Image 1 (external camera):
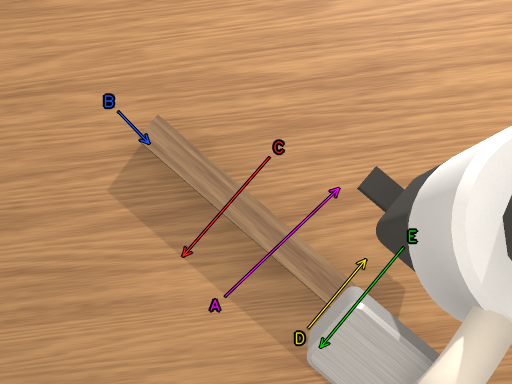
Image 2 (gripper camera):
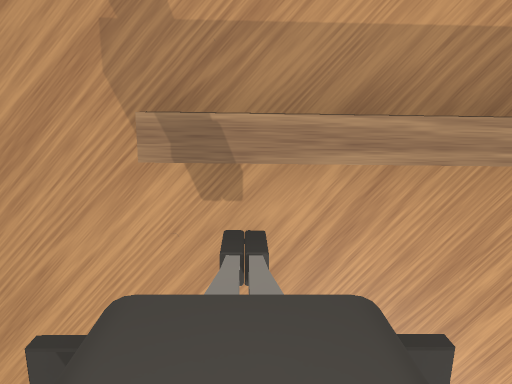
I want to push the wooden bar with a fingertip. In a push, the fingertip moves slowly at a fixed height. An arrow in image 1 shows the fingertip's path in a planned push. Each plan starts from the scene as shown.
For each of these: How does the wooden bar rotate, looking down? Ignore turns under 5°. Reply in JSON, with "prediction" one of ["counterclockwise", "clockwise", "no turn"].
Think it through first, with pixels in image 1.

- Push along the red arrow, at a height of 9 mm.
Center of mass: (276, 238)
Path: (269, 157) to (183, 255)
Looking along the push, its line passes 37 mm right of the center of mass.
Pushing on the right turns it counterclockwise.
Answer: {"prediction": "counterclockwise"}

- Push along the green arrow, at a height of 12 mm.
Center of mass: (276, 238)
Path: (403, 247) to (320, 347)
Looking along the push, its line passes 63 mm left of the center of mass.
Pushing on the left turns it clockwise.
Answer: {"prediction": "clockwise"}
